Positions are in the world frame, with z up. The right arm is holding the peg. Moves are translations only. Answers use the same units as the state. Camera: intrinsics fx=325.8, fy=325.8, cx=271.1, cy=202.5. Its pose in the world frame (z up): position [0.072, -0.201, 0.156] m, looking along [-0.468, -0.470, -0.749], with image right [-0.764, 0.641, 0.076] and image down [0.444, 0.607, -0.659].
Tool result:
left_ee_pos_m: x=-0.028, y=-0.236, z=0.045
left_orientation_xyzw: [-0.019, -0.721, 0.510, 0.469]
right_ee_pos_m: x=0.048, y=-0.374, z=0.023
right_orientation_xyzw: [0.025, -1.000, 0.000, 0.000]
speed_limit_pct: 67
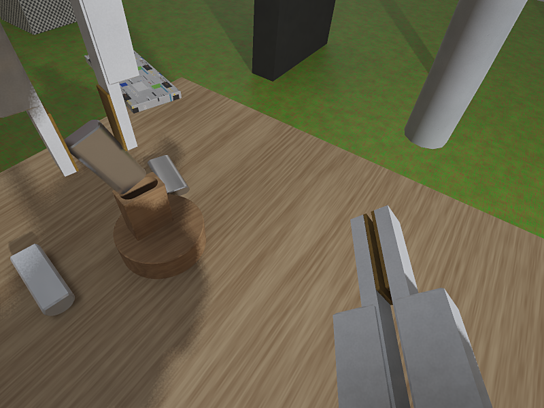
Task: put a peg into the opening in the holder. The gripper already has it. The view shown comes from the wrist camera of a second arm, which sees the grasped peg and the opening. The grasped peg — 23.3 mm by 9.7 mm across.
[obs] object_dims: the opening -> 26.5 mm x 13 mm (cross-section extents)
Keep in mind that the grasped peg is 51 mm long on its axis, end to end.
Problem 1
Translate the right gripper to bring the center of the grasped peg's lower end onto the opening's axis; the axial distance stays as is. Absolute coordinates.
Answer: x=0.046, y=-0.370, z=0.023

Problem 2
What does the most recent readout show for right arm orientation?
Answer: [0.025, -1.000, 0.000, 0.000]
